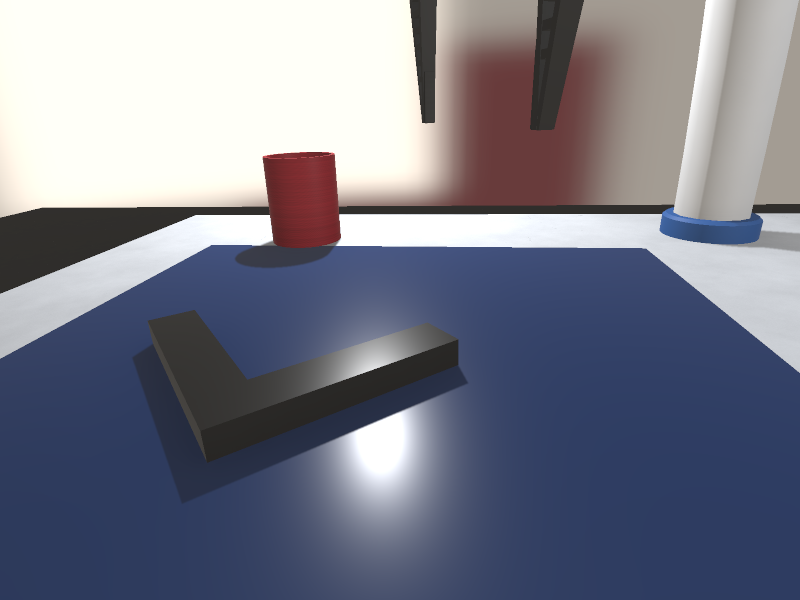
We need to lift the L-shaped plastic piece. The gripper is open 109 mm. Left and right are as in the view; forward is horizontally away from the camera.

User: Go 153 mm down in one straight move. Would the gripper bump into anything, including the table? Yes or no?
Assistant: Yes
